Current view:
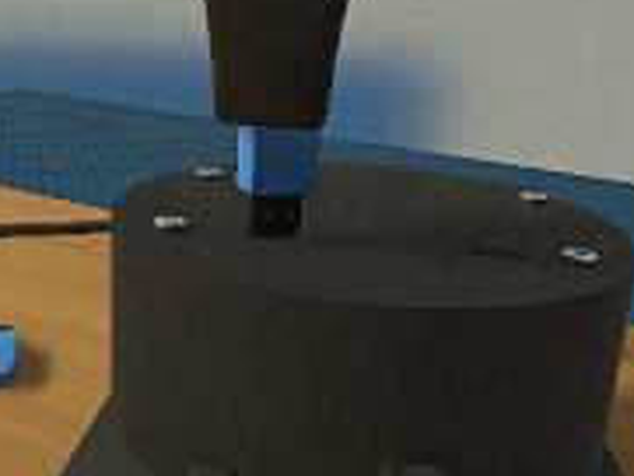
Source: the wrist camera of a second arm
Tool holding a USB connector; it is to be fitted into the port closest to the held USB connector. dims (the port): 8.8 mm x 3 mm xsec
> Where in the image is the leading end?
(274, 235)
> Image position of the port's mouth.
(274, 236)
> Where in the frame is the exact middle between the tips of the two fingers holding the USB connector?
(275, 116)
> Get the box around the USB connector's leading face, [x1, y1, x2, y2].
[248, 231, 299, 238]
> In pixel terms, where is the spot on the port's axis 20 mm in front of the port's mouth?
(282, 104)
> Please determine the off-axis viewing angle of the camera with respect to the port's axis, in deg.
73
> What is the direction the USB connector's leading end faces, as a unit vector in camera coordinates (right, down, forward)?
[-0.06, 0.95, 0.30]
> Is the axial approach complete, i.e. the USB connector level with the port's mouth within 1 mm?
Yes
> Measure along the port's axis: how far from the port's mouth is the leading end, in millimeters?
0.6 mm
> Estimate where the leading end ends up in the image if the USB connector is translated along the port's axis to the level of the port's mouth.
(274, 238)
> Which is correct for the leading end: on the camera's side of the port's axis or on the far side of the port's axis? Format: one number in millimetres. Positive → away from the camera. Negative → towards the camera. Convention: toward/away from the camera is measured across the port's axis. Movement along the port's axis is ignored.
-1.4
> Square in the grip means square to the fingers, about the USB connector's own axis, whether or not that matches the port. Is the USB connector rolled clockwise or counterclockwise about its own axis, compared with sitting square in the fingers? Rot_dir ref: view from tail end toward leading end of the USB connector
Counterclockwise
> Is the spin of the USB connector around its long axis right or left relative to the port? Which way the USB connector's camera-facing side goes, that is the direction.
Right
